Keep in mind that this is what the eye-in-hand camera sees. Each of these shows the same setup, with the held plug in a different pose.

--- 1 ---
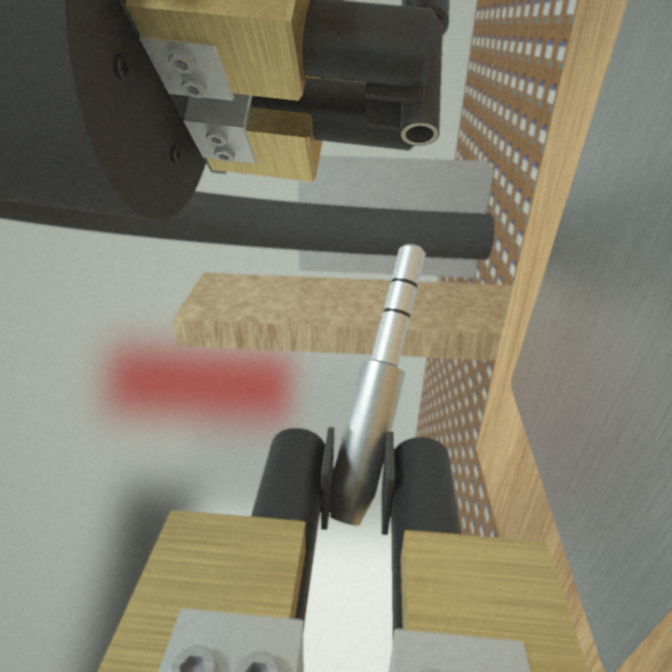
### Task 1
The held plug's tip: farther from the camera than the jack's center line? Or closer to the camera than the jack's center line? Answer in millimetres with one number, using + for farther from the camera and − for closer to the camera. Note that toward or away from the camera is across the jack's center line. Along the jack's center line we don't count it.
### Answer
+3.9
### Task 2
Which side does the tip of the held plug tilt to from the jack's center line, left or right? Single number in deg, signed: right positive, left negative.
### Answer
+11
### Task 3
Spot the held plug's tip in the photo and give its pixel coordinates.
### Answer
(413, 248)

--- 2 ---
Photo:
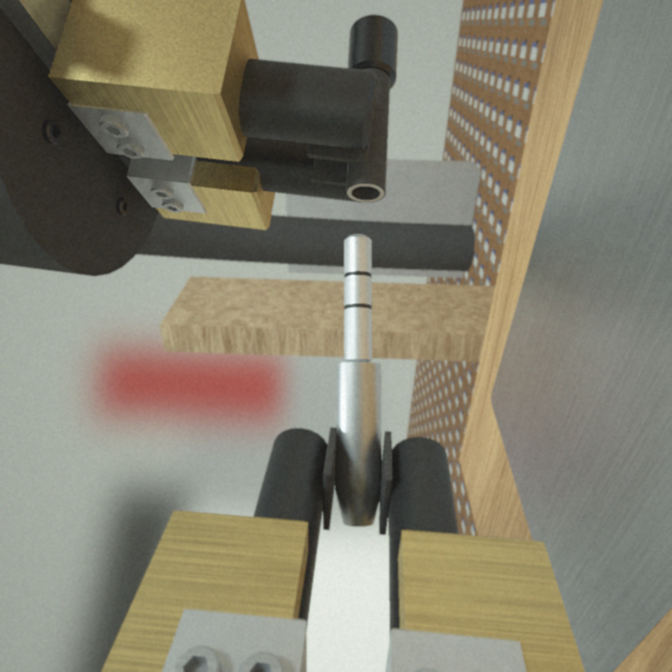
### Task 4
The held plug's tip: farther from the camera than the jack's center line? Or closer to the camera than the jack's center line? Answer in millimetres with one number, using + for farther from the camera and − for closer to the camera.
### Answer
-0.2
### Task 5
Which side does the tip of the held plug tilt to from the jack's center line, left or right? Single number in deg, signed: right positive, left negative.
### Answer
-3
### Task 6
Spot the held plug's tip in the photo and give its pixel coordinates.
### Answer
(357, 237)

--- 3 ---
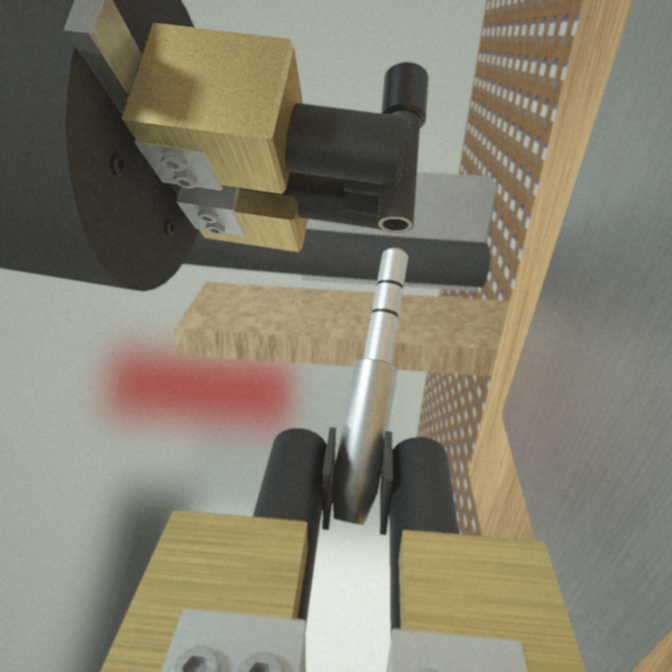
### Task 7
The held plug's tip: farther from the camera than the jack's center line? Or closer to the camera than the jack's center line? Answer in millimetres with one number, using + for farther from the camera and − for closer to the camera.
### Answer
-4.2
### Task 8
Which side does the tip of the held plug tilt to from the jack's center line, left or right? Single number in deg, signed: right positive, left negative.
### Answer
+5
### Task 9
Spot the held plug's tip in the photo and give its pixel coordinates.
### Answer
(395, 252)

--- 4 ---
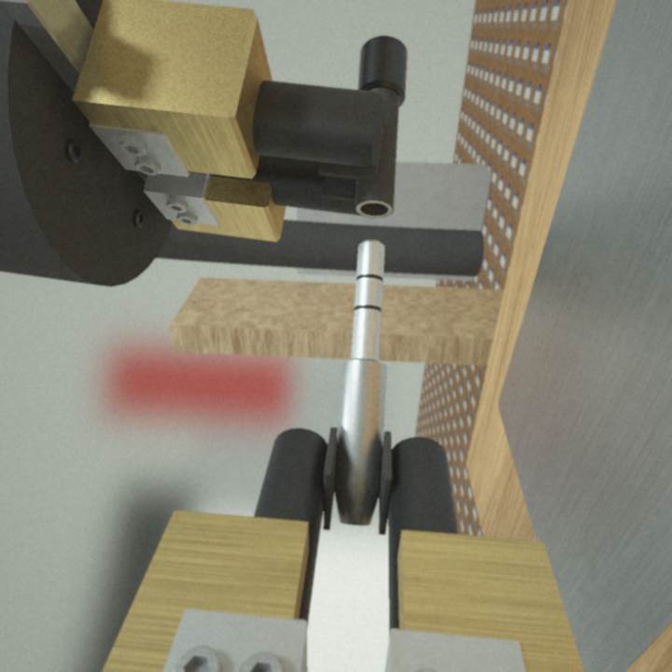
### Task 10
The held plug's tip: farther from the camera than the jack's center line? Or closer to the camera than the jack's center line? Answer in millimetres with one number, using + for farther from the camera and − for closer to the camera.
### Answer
-0.1
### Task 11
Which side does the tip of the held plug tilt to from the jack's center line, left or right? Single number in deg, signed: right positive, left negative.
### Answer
0
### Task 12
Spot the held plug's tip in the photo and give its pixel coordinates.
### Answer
(371, 243)
